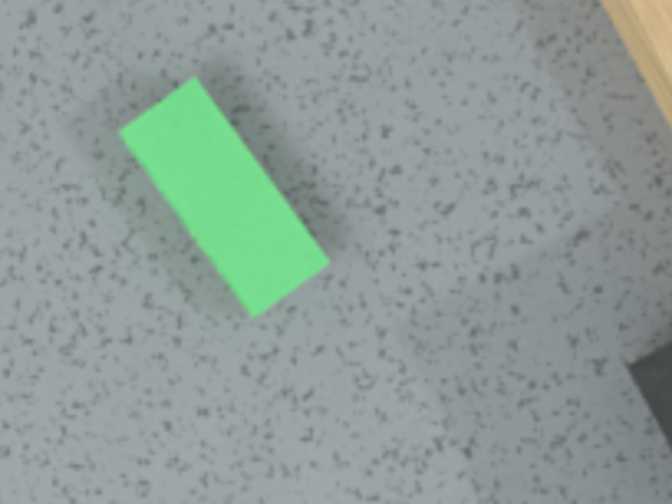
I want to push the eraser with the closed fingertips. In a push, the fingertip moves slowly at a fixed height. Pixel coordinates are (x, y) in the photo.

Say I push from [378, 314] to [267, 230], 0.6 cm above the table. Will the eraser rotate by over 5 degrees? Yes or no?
No
